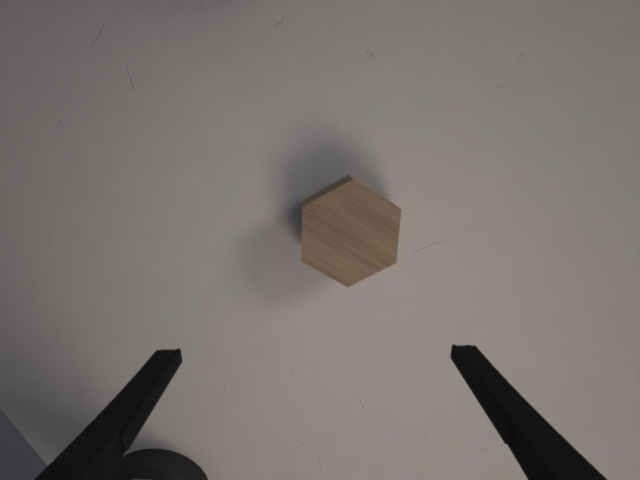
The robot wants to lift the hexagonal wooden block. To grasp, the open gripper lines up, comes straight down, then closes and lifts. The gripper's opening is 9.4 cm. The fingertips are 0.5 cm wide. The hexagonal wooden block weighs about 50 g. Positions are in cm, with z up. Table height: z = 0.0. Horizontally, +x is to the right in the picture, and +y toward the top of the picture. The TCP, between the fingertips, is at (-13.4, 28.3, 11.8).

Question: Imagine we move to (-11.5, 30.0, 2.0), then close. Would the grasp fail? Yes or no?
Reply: No
